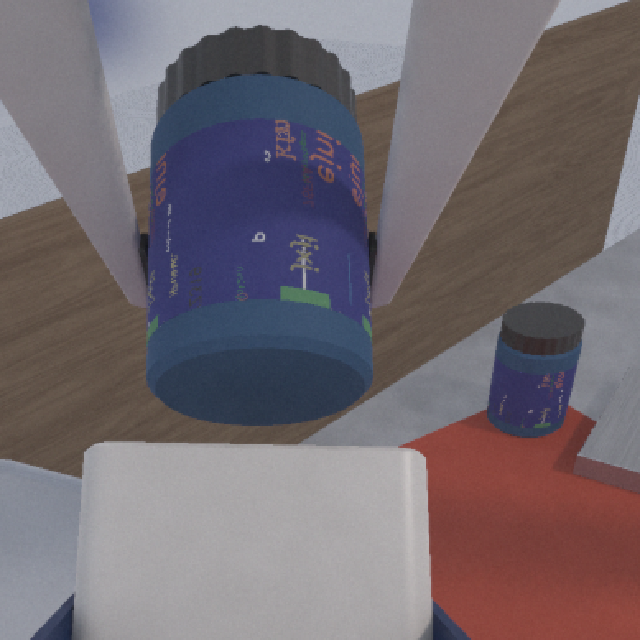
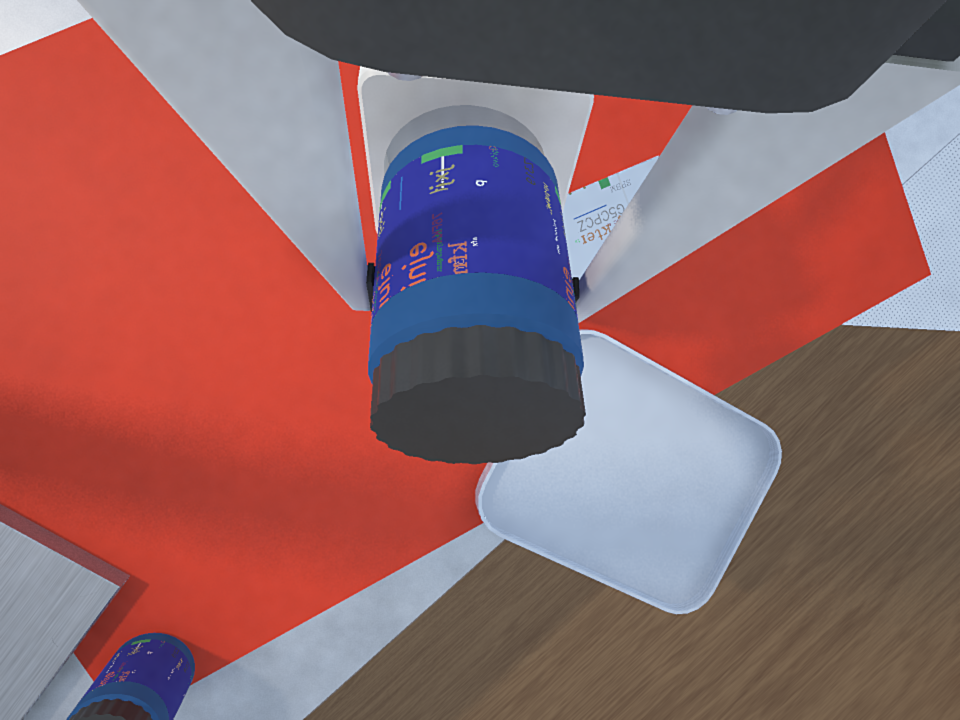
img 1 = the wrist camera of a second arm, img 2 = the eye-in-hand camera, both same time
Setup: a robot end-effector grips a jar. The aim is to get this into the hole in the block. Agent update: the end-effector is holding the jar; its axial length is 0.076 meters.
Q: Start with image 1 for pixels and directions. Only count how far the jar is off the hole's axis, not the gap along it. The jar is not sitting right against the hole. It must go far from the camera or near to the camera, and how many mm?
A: Far from the camera, by 11.6 mm.

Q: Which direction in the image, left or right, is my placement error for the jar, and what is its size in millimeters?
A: Left, 0.6 mm

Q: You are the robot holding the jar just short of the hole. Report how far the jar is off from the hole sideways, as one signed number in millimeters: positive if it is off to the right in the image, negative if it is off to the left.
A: -0.6 mm

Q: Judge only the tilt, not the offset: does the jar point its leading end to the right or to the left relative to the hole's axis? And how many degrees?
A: 1.4 degrees right

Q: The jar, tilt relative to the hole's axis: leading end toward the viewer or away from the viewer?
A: away

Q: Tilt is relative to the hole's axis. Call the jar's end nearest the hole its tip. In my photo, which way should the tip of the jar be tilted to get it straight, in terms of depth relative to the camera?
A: Toward the camera
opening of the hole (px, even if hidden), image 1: (261, 491)
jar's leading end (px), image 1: (260, 392)
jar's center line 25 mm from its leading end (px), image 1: (258, 295)
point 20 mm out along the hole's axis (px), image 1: (262, 414)
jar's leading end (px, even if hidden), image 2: (469, 196)
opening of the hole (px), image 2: (465, 176)
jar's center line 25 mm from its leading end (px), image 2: (472, 259)
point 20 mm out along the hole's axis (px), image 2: (465, 220)
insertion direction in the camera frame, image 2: [-0.01, -0.87, 0.49]
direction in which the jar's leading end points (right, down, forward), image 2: [-0.03, -0.86, 0.51]
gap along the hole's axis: 21.0 mm
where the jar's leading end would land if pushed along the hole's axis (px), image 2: (470, 148)
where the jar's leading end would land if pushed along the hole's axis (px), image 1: (259, 478)

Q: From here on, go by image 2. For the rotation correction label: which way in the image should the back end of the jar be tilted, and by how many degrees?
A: Left, 1.5°

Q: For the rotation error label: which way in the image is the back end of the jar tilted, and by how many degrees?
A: Right, 1.5°
